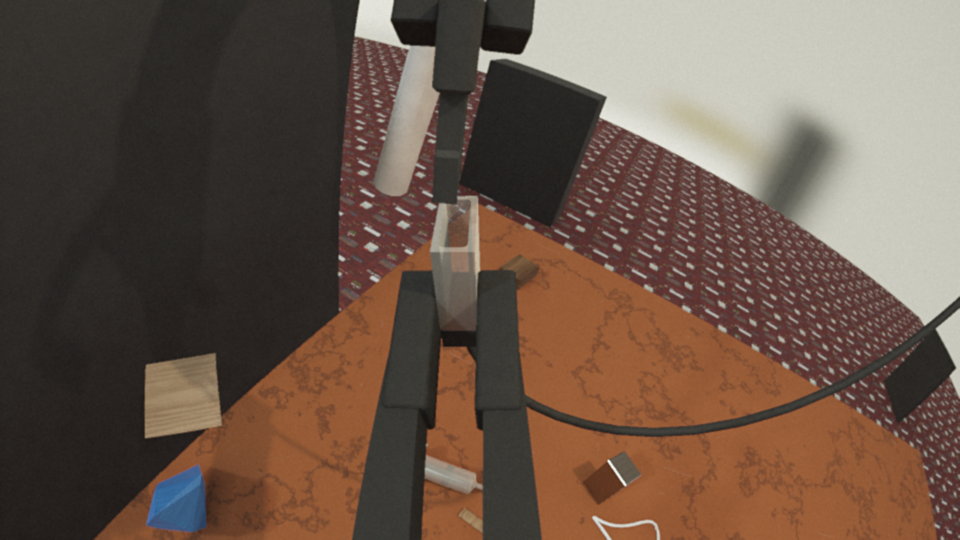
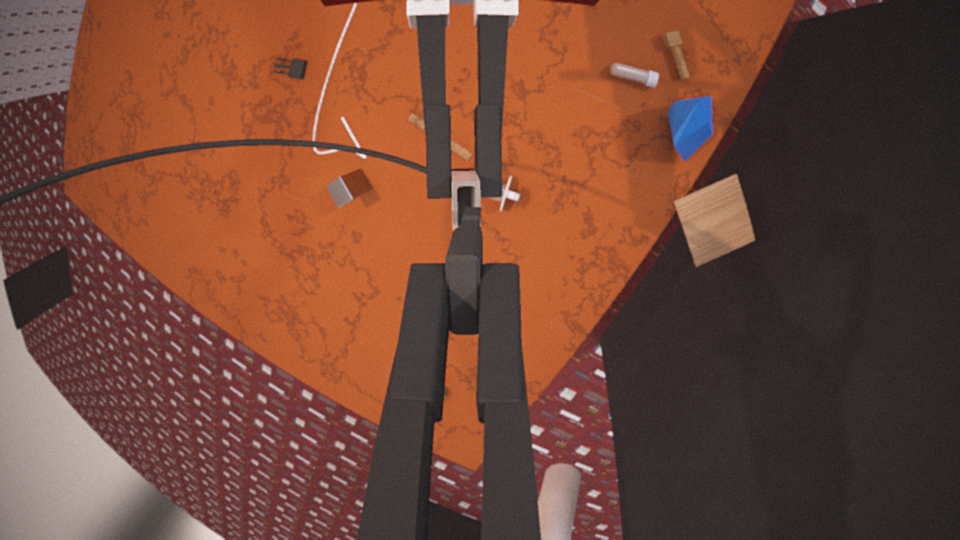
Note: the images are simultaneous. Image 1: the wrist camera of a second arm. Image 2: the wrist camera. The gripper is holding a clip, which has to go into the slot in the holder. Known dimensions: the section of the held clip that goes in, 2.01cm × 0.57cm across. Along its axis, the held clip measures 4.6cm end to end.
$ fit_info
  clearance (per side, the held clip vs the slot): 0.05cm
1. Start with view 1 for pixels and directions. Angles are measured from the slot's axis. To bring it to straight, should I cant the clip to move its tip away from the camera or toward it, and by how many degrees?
Tip away from the camera, 5°

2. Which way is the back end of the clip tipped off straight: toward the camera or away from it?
The back end is tipped away from the camera.

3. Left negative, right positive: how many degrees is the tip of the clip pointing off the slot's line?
-8°

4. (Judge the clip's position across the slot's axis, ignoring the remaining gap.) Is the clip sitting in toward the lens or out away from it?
out

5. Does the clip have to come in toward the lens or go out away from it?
in

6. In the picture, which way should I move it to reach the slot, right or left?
right

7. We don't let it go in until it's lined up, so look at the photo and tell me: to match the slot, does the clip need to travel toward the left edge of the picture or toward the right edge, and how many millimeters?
Toward the right edge, 1.5 mm

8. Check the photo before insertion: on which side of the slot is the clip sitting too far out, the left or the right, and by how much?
The left, 1.5 mm
